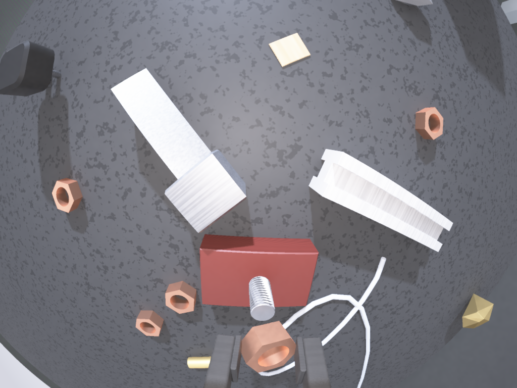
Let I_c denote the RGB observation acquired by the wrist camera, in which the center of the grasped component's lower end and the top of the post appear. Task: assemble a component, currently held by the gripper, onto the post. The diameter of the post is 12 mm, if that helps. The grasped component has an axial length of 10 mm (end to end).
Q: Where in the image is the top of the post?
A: (263, 313)
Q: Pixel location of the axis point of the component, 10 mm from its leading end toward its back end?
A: (273, 356)
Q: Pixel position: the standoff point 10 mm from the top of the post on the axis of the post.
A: (265, 328)
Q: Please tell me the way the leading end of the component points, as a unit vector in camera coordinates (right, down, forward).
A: [-0.36, -0.23, 0.90]
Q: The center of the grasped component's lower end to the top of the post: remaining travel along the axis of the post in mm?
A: 16.7 mm
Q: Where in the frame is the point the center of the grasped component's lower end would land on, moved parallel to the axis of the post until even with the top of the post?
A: (260, 312)
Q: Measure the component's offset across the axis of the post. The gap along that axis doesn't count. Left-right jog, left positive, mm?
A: -1.1 mm
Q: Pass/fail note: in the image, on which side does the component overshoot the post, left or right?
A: Left
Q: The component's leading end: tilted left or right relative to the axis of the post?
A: left
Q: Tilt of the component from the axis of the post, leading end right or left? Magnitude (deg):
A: left, 17 deg
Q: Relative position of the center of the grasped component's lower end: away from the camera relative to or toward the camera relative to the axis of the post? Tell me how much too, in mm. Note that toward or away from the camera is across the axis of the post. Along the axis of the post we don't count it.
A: toward, 0.9 mm
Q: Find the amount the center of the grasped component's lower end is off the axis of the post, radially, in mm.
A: 1.4 mm
